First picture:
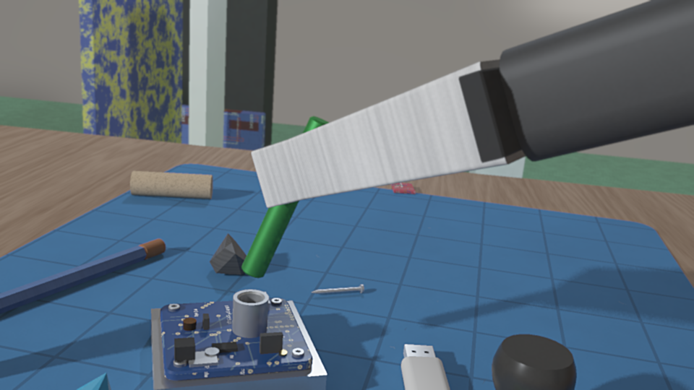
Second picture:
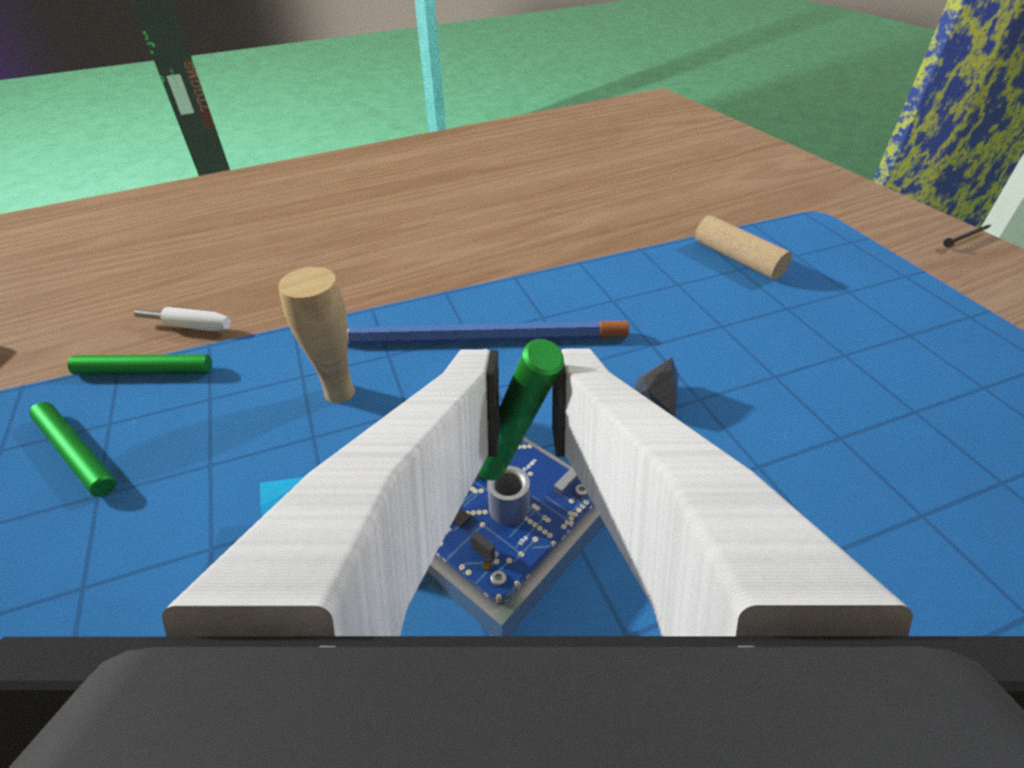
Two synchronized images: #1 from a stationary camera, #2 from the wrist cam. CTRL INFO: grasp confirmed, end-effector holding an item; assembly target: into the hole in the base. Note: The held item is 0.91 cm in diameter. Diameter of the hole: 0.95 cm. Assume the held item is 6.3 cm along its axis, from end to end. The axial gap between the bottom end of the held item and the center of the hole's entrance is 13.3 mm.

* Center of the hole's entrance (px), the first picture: (251, 297)
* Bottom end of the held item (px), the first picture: (252, 272)
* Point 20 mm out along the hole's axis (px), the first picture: (252, 249)
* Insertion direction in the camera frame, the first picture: [-0.08, 0.95, 0.29]
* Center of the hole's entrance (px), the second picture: (508, 482)
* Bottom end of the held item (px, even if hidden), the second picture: (490, 467)
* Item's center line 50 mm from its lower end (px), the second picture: (529, 385)
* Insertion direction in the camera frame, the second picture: [0.01, 0.73, 0.68]
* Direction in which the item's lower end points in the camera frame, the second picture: [-0.22, 0.50, 0.84]
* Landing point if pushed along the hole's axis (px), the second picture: (491, 493)
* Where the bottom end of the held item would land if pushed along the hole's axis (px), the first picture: (250, 305)
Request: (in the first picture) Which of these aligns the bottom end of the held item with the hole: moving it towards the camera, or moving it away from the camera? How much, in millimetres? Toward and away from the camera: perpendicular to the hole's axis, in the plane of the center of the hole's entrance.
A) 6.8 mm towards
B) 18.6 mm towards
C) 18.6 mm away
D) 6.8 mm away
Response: D
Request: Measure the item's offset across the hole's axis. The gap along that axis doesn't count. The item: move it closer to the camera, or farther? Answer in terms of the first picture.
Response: Farther
